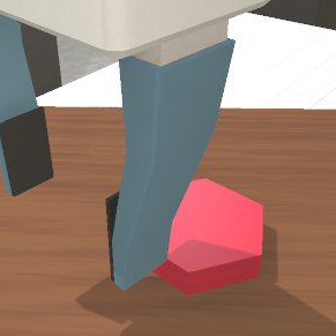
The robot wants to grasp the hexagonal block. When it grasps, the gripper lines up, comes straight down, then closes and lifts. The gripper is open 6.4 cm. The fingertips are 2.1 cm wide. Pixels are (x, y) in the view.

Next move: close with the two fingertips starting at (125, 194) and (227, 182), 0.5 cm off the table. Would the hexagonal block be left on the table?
Yes.
